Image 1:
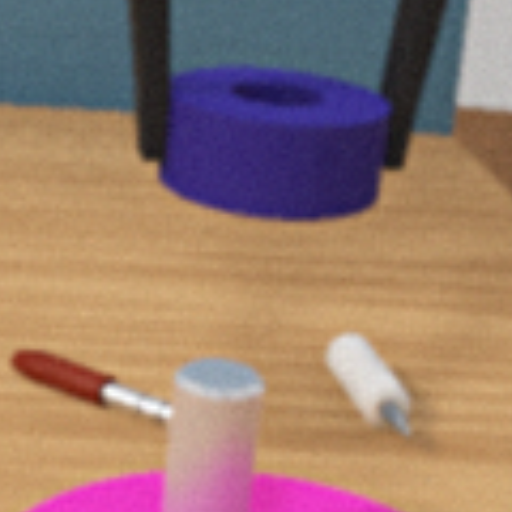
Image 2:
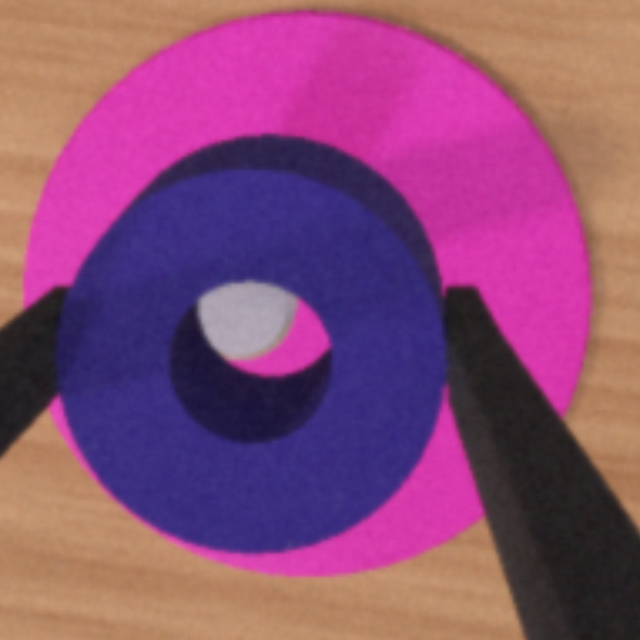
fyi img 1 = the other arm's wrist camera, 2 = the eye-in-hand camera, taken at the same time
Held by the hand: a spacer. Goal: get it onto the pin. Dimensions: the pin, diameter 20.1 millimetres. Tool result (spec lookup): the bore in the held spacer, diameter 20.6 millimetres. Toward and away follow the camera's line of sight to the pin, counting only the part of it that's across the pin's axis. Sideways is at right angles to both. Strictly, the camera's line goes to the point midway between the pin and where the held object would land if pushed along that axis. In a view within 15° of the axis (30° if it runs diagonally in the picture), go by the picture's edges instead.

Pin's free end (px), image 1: (220, 373)
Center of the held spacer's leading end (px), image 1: (268, 184)
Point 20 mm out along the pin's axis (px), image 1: (228, 289)
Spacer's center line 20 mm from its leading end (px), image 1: (277, 96)
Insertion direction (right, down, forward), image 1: [-0.08, 0.93, 0.35]
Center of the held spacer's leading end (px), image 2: (270, 304)
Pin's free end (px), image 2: (238, 306)
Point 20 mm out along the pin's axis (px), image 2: (220, 347)
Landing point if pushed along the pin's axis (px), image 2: (296, 230)
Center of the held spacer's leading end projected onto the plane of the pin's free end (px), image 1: (250, 350)

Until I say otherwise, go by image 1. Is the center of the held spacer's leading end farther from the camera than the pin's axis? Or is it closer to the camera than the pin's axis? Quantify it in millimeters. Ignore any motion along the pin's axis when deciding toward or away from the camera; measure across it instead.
Farther, 15.8 mm

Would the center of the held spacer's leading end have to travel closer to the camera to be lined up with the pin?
Yes

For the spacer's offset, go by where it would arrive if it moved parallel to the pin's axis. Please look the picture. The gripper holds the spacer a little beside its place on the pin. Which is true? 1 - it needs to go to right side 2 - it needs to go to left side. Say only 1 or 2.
2

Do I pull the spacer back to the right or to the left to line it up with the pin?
left

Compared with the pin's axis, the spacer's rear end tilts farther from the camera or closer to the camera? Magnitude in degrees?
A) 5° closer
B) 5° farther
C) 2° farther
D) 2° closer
D
